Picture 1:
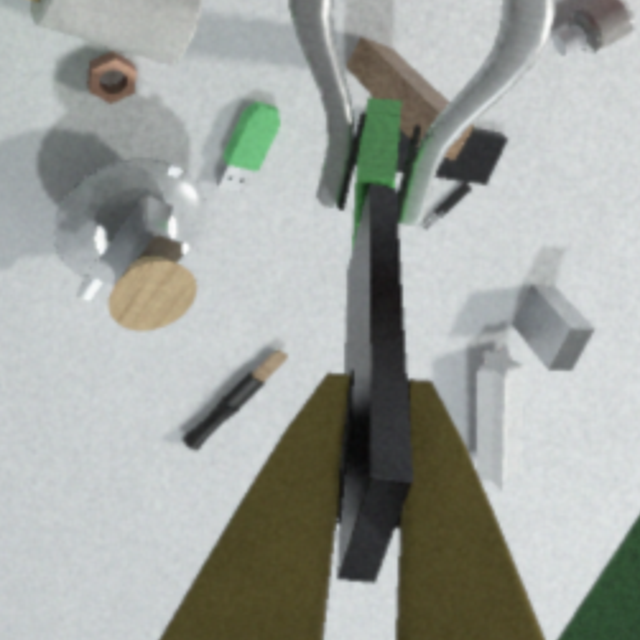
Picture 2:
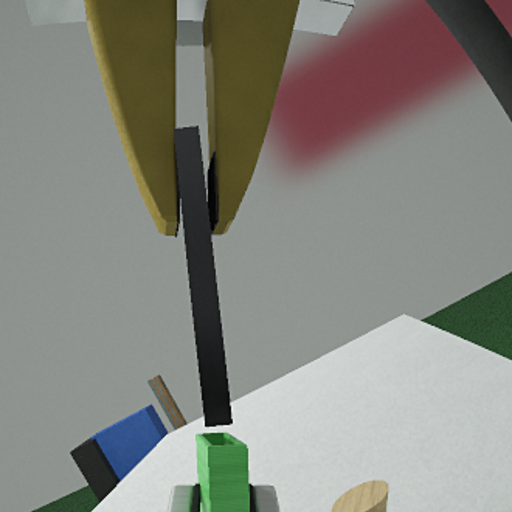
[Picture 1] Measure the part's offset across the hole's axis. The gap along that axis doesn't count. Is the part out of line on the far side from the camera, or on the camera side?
On the camera side, 3.5 mm.
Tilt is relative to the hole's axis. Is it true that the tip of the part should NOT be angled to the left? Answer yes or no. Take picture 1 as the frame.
yes
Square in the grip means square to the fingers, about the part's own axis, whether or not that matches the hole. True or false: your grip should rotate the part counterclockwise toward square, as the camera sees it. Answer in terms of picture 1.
True
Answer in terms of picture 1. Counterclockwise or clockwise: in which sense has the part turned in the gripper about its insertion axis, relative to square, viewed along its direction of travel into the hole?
Clockwise
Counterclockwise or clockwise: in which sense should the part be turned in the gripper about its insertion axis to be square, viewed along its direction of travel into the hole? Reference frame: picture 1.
Counterclockwise
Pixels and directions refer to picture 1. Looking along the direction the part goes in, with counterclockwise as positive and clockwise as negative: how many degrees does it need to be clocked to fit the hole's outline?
9°
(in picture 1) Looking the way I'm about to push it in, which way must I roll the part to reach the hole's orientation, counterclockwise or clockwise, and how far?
Counterclockwise, 9°.
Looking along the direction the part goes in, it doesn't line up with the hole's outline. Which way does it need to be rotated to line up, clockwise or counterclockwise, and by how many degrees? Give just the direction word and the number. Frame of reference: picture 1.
counterclockwise 9
